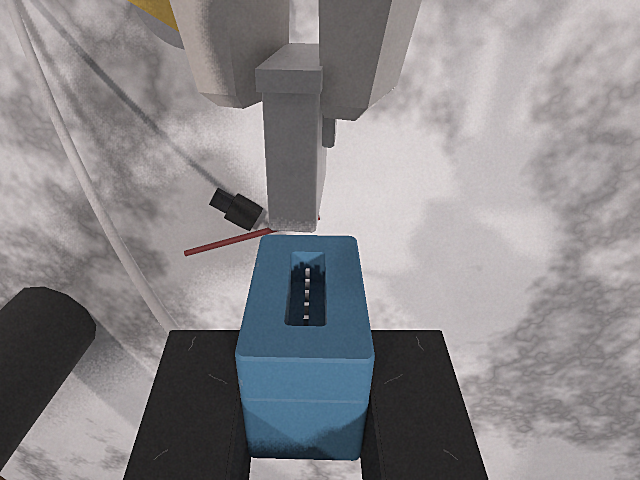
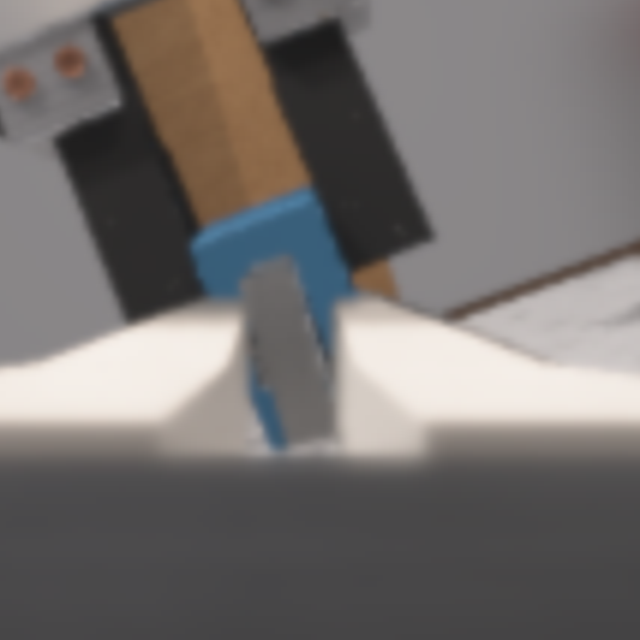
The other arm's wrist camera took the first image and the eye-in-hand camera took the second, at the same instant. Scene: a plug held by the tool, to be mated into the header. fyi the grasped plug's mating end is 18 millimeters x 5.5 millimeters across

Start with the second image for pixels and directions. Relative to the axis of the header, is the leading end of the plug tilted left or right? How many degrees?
0.0°
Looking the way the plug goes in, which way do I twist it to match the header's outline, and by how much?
Counterclockwise, 5.0°
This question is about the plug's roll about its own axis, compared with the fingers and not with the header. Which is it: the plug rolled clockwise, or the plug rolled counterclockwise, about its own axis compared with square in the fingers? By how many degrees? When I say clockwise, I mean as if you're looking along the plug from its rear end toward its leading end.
counterclockwise, 16.8°
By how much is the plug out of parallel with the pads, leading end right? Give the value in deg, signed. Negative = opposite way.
0.6
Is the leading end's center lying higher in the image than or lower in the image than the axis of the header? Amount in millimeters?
higher, 2.6 mm
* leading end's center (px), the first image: [301, 198]
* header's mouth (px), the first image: [307, 284]
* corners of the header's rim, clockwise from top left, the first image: [291, 251], [325, 252], [327, 326], [283, 325]
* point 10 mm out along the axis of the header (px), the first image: [307, 231]
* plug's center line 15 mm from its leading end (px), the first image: [300, 79]
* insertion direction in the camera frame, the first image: [0.00, 0.84, 0.54]
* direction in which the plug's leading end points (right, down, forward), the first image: [0.00, 0.84, 0.54]
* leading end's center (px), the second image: [291, 328]
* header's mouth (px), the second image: [293, 325]
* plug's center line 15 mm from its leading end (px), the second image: [289, 352]
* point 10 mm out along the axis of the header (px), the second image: [293, 339]
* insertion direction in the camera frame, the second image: [0.01, 0.02, 1.00]
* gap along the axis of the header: 16.7 mm
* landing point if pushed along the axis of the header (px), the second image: [292, 306]
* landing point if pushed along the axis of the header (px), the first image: [301, 294]
